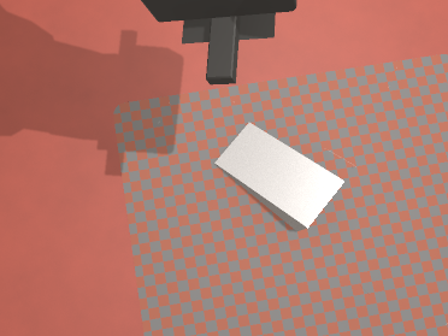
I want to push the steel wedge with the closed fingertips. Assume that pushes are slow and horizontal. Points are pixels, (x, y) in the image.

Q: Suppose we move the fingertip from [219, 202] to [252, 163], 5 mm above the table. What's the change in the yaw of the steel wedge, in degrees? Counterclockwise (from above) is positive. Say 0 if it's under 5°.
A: -26
